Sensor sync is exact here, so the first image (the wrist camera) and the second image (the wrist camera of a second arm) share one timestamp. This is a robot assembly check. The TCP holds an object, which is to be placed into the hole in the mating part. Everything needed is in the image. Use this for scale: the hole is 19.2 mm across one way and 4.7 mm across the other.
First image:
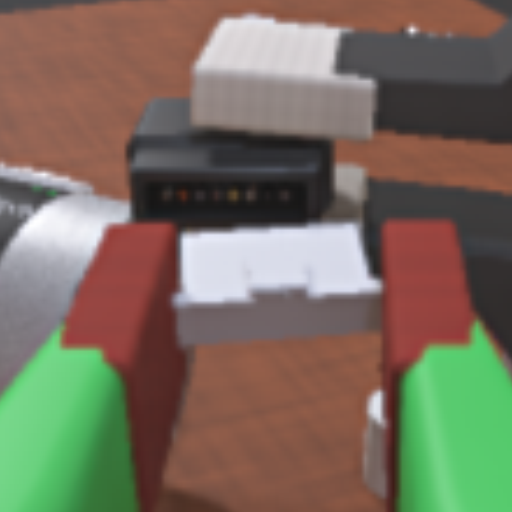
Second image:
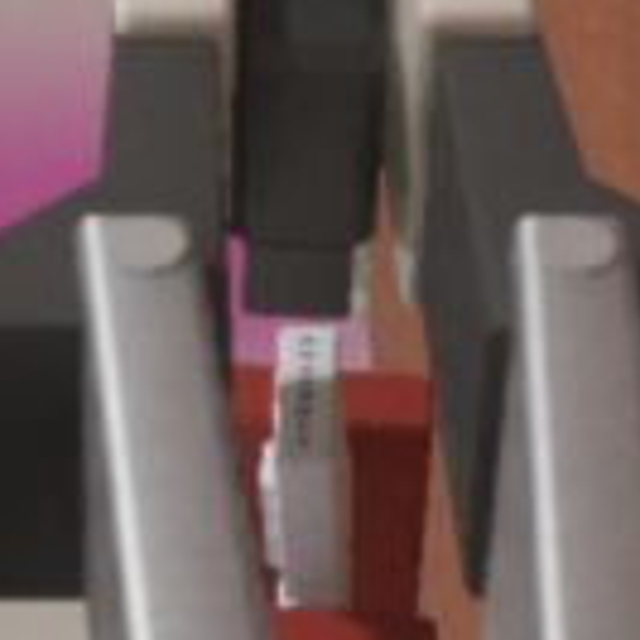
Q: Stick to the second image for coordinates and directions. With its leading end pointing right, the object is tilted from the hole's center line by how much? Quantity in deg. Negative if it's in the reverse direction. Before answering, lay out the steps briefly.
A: Leading end at (305, 389)
10 mm back along its center line: (314, 501)
If it were straight, that would be at (300, 490)
The difference has a component of 14.2 px right
At about 12.97 px/mm, that's 14.2 / 12.97 = 1.1 mm
Its rear end leans asin(1.1 / 10) = 6° that way, so its leading end points left
=> -6

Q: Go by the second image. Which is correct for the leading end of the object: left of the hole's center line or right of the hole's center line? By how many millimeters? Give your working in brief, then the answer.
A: Leading end at (305, 389), hole at (299, 229)
Gap along the axis ≈ 10.5 mm
Pushed straight in, it lands at (311, 277)
Its miss has a component of 13.9 px right
Scale that way ≈ 13.4 px/mm
Offset = 13.9 / 13.4 = 1.0 mm
=> right, 1.0 mm

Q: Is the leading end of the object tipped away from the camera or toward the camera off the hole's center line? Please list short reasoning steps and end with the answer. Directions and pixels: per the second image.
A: Leading end at (305, 389)
10 mm back along its center line: (314, 501)
If it were straight, that would be at (300, 490)
The difference has a component of 11.0 px toward the camera
At about 8.73 px/mm, that's 11.0 / 8.73 = 1.3 mm
Its rear end leans asin(1.3 / 10) = 7° that way, so its leading end points away from the camera
=> away

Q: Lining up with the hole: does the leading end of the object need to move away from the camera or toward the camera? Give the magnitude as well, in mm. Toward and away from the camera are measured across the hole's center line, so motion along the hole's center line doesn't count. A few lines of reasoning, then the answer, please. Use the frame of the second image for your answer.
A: The second image: leading end at (305, 389), hole at (299, 229)
The first image: leading end at (269, 245), hole at (224, 200)
Let g be the gap along the axis, d the offset away from the second image's camera, and s the offset to the right in the second image
s ≈ 1.0 mm
In the second image it looks 12.0 mm out along the axis: 0.81 g - 0.59 d = 12.0
In the first image it looks 6.0 mm across the axis (right is positive): -0.97 d + 0.26 s = 6.0
Solving: g = 10.5 mm, d = -5.9 mm
=> away, 5.9 mm
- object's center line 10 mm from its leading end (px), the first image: (276, 295)
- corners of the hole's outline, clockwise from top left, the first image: (141, 182), (306, 180), (306, 218), (144, 219)
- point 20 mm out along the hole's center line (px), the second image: (289, 434)
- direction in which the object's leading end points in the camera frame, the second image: [-0.09, -0.92, -0.37]
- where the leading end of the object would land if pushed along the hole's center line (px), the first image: (274, 207)
